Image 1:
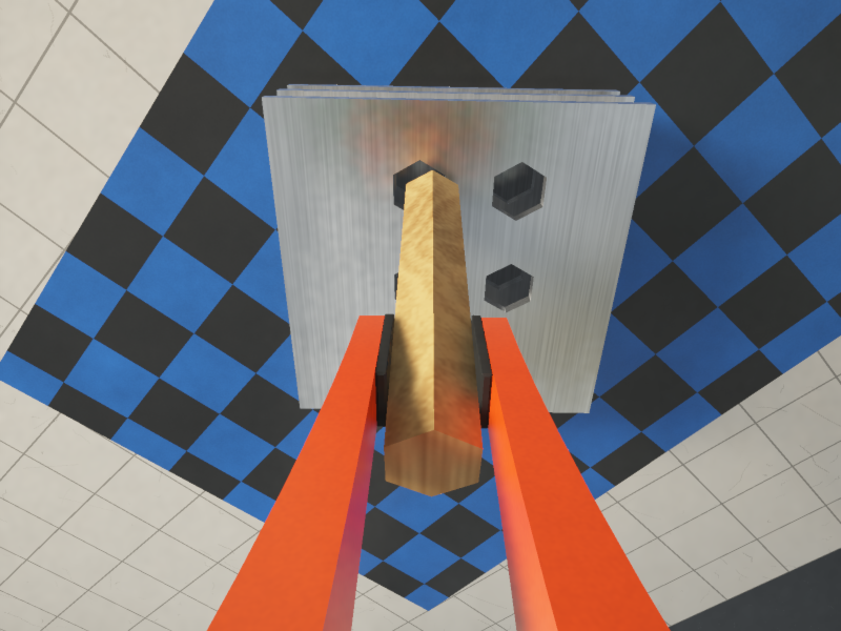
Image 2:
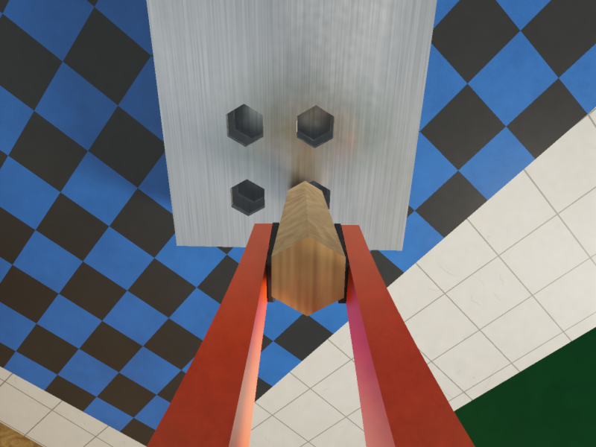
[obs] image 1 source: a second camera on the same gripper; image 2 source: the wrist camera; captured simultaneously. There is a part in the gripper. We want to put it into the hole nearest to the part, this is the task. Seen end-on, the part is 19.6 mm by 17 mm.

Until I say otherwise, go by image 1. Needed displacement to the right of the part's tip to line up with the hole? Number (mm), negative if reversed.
-4.2
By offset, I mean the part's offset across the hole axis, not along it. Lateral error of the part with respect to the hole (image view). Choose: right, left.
Right
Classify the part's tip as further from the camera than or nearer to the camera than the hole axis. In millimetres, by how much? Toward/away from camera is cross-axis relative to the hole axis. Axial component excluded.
Further, 1.3 mm
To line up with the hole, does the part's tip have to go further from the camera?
No
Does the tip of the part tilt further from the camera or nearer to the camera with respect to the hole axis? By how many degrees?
Nearer, 10°
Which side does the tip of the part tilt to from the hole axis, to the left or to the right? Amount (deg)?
0°
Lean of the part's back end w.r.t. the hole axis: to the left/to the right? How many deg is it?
0°
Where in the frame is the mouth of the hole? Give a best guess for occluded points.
(419, 190)
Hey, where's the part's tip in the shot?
(431, 198)
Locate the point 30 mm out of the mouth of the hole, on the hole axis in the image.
(418, 219)
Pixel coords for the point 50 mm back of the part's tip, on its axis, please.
(432, 286)
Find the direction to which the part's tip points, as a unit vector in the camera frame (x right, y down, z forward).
[0.01, -0.63, 0.78]
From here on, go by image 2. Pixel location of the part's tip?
(304, 200)
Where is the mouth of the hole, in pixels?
(312, 199)
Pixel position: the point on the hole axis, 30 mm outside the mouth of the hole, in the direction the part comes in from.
(314, 221)
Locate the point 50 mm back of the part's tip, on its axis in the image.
(305, 223)
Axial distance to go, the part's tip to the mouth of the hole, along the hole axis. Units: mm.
4.9 mm
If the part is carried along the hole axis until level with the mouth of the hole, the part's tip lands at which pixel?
(304, 197)
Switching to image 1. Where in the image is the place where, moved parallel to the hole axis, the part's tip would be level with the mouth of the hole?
(431, 194)
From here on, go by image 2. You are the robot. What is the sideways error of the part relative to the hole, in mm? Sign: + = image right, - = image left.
-4.2 mm
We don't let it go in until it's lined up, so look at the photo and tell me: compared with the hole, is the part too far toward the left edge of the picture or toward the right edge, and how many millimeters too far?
Toward the left edge, 4.2 mm
